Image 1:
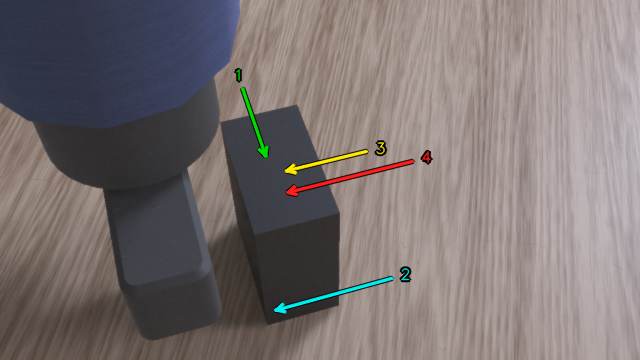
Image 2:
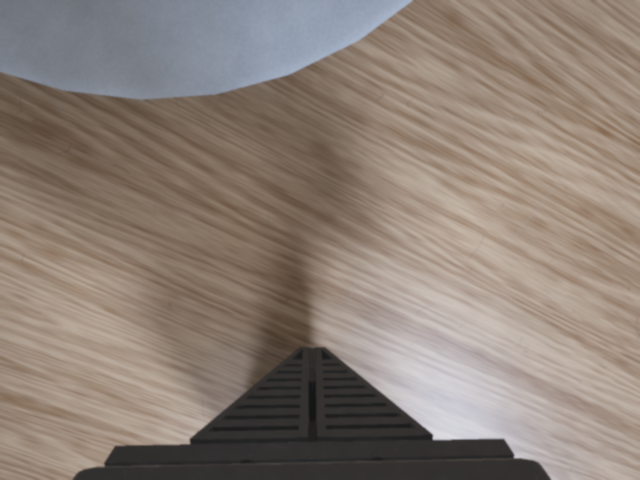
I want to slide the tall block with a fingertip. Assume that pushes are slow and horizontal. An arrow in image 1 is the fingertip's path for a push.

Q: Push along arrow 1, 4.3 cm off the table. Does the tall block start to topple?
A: No.
